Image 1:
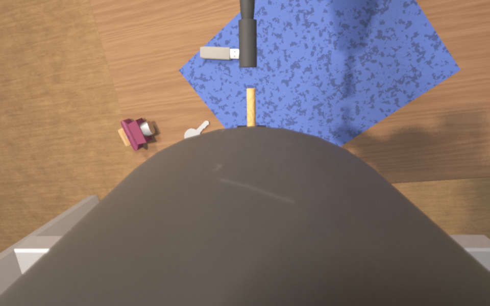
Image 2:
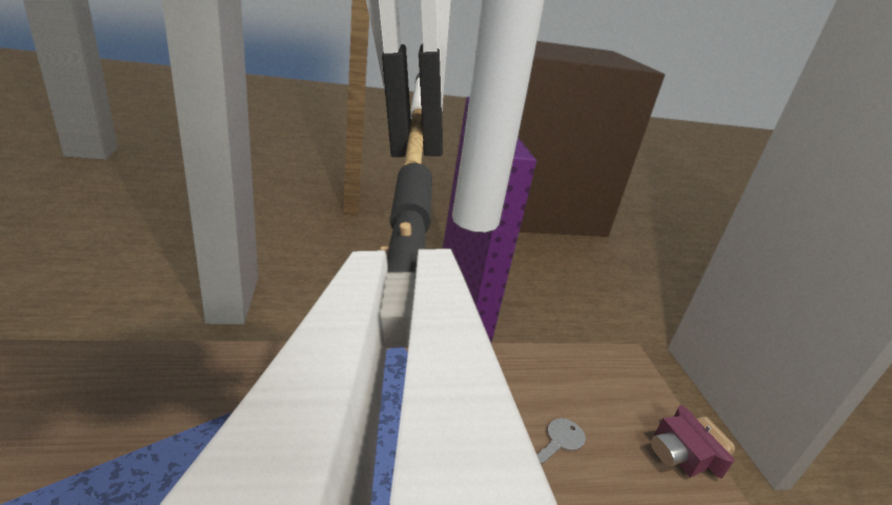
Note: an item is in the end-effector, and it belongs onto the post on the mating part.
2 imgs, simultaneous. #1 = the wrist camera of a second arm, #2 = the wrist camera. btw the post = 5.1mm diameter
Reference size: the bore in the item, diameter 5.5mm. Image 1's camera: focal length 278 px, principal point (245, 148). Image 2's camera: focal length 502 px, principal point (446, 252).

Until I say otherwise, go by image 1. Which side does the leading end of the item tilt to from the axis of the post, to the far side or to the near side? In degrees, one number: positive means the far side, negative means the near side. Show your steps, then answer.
If it were straight, the item would be seen about 91° from end-on
It's seen about 91° from end-on
Its rear end leans 91 - 91 = 0°
=> 0
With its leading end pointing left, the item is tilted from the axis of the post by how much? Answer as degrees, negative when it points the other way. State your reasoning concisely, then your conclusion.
Leading end at (248, 67)
30 mm back along its center line: (247, 8)
If it were straight, that would be at (247, 8)
The difference has a component of 0.0 px right
At about 1.88 px/mm, that's 0.0 / 1.88 = 0.0 mm
Its rear end leans asin(0.0 / 30) = 0° that way
=> 0
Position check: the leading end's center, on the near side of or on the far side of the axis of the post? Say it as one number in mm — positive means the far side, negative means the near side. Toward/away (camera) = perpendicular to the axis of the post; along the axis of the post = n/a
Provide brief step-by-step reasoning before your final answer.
Image 1: leading end at (248, 67), post at (251, 88)
Image 2: leading end at (414, 178), post at (412, 168)
Let g be the gap along the axis, d the offset away from image 1's camera, and s the offset to the right in image 1
s ≈ -1.5 mm
In image 1 it looks 11.6 mm out along the axis: 1.0 g + 0.05 d = 11.6
In image 2 it looks 2.7 mm out along the axis: 0.41 g + 0.9 d + 0.17 s = 2.7
Solving: g = 11.7 mm, d = -2.0 mm
=> -2.0
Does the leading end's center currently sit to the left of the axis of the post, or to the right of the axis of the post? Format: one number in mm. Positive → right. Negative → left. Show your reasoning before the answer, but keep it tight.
Leading end at (248, 67), post at (251, 88)
Gap along the axis ≈ 11.7 mm
Pushed straight on, it lands at (248, 88)
Its miss has a component of 2.7 px left
Scale that way ≈ 1.74 px/mm
Offset = 2.7 / 1.74 = 1.6 mm
=> -1.6
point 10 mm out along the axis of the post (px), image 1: (250, 70)
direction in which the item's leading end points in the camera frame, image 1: [0.02, 0.97, 0.26]
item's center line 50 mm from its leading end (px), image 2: (403, 286)
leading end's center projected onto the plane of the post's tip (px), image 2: (416, 161)
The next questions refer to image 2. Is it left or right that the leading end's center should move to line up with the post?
left
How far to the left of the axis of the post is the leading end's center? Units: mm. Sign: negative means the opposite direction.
-1.2
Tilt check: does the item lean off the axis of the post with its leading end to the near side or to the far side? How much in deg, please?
0°
